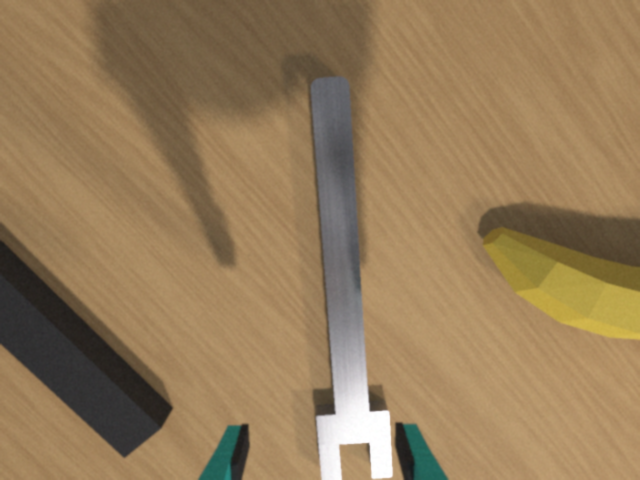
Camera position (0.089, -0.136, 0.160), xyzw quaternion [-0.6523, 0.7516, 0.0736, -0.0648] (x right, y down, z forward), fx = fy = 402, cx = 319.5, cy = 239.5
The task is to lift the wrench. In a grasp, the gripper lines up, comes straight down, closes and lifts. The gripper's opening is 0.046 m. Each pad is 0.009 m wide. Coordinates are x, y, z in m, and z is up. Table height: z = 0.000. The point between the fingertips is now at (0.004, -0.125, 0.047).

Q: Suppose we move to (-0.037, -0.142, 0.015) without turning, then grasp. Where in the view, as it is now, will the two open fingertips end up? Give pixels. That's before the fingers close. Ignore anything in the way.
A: (321, 464) and (432, 463)

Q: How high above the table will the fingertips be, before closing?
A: 0.015 m

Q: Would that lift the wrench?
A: No

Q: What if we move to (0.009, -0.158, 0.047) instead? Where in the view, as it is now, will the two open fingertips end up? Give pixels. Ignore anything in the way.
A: (351, 407) and (498, 406)

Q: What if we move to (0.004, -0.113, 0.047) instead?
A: (212, 439) and (357, 438)

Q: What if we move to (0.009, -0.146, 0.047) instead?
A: (311, 415) and (458, 413)
